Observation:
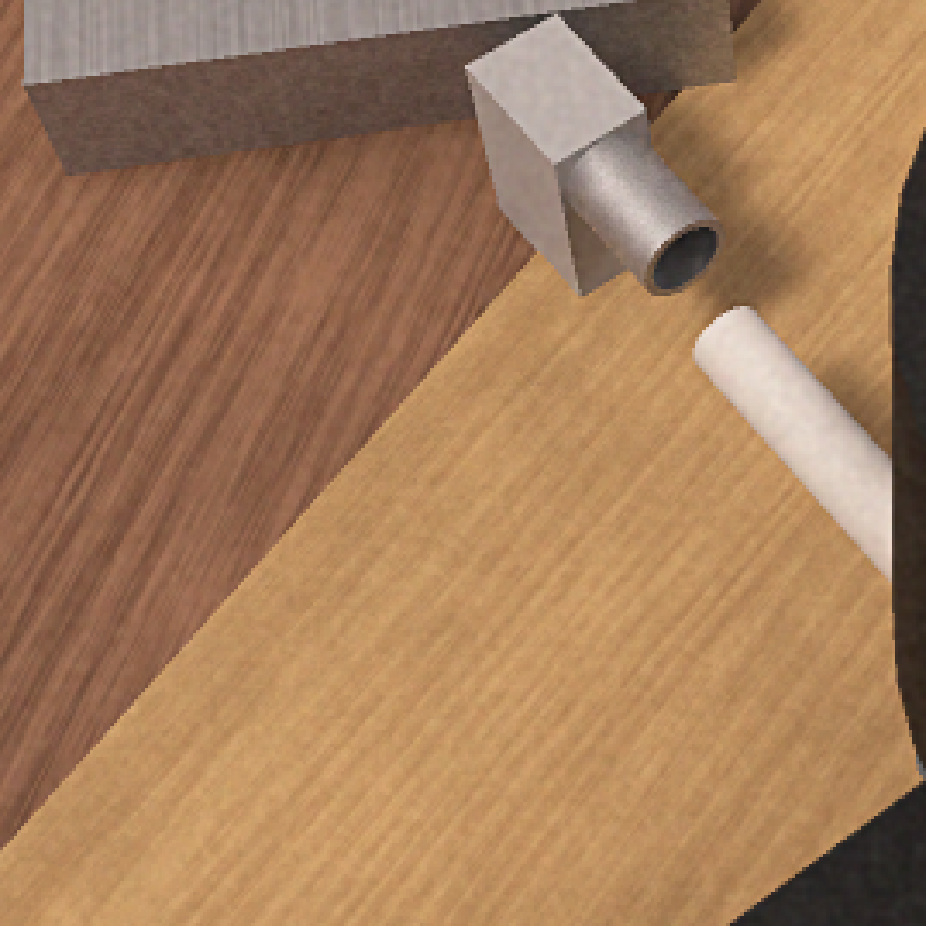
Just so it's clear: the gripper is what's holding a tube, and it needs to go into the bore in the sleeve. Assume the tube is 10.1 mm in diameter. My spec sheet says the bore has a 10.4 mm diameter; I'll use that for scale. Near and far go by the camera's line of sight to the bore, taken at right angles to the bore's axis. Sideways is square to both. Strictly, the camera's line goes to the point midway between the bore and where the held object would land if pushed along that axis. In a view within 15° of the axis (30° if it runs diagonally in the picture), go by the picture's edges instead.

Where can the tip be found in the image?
x=725, y=336
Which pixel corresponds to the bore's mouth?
x=685, y=258
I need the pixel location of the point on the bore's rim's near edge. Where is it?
x=671, y=242
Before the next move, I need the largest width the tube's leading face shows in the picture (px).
79 px
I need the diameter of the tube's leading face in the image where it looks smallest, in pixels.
38 px
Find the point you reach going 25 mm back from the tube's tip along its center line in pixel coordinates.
x=845, y=470
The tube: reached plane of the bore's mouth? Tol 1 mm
no
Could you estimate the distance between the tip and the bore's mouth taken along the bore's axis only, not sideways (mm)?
13.5 mm
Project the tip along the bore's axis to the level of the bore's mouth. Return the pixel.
x=663, y=268
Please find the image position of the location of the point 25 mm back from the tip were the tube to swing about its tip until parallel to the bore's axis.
x=845, y=470
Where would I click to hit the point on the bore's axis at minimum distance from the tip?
x=747, y=326
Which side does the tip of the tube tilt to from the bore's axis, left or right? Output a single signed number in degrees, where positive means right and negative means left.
0
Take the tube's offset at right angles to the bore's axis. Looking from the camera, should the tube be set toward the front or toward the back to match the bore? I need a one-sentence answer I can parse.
It should be set toward the back.
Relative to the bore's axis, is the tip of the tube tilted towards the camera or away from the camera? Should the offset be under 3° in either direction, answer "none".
none
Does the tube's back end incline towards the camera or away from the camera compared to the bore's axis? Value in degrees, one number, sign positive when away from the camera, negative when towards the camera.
0
